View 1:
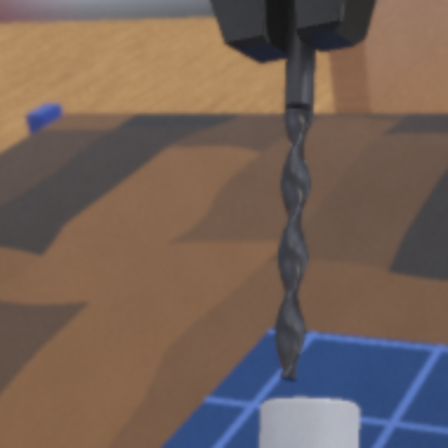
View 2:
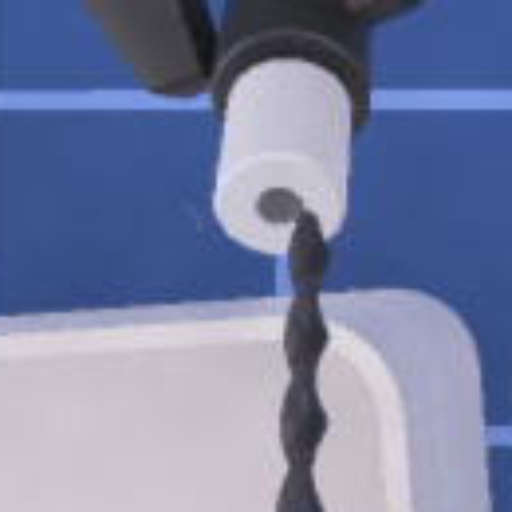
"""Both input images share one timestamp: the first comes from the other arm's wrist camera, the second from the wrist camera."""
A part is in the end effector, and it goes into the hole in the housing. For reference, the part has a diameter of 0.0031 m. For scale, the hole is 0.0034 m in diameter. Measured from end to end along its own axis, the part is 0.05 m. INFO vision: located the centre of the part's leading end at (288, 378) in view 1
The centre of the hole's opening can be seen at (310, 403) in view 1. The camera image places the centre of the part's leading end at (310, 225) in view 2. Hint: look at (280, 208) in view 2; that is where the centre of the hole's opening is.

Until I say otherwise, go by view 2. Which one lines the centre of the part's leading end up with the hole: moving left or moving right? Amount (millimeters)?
Left, 2 mm
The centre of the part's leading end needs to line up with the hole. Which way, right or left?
Left
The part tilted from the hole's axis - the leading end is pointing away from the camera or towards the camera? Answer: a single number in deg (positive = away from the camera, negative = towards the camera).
-2.5
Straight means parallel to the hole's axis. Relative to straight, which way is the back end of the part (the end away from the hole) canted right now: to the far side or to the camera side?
Far side
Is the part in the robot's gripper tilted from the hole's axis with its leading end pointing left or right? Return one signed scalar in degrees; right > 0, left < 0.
-1.5
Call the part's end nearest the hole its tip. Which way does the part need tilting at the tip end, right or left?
Right
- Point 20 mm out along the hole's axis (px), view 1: (316, 199)
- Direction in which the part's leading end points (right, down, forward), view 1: [-0.02, 0.97, -0.22]
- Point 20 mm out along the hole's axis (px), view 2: (260, 407)
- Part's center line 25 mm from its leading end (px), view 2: (301, 504)
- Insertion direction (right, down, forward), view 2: [-0.02, -0.63, 0.78]
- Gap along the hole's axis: 2 mm
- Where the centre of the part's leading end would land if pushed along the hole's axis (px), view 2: (312, 204)
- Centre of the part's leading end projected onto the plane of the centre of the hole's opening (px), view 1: (287, 403)
